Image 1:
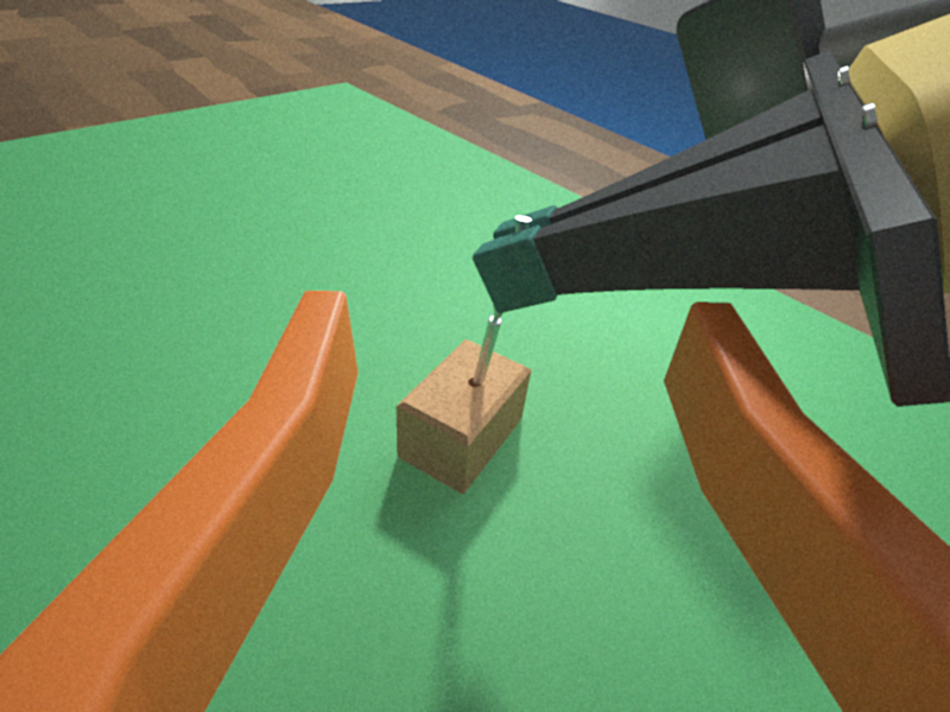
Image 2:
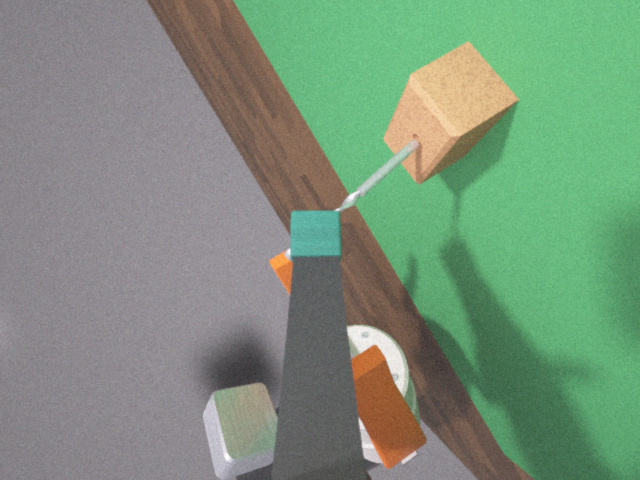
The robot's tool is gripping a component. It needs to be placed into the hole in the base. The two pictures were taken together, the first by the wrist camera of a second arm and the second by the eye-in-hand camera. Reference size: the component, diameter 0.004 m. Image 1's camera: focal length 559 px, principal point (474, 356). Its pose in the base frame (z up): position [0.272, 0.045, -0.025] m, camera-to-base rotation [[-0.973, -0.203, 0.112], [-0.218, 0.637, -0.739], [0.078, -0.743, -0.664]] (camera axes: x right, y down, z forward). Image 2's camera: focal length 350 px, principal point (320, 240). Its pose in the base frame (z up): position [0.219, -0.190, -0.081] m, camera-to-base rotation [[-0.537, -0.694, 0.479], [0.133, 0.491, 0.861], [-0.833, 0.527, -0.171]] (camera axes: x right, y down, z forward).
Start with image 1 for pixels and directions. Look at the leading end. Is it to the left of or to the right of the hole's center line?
Right

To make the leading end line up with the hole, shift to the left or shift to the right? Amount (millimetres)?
Left, 1.3 mm

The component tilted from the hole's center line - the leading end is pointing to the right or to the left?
Left

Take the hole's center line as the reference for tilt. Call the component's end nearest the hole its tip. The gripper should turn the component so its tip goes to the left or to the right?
So the tip goes to the right.

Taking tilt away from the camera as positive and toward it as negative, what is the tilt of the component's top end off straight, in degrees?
-8°

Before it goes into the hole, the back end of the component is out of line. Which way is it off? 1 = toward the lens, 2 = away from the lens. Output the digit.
1
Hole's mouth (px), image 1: (474, 382)
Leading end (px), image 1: (478, 380)
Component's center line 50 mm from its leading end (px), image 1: (509, 268)
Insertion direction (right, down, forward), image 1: [-0.08, 0.74, 0.66]
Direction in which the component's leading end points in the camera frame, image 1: [-0.16, 0.63, 0.76]
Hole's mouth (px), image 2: (416, 139)
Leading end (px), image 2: (416, 142)
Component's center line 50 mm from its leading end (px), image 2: (319, 228)
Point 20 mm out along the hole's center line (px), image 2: (374, 164)
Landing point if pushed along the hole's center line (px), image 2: (418, 141)
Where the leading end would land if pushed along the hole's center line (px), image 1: (478, 382)

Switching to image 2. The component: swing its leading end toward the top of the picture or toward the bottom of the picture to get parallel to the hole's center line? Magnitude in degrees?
Down, 10 deg

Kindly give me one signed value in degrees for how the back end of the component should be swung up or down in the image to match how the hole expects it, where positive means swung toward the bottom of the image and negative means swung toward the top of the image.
-10°
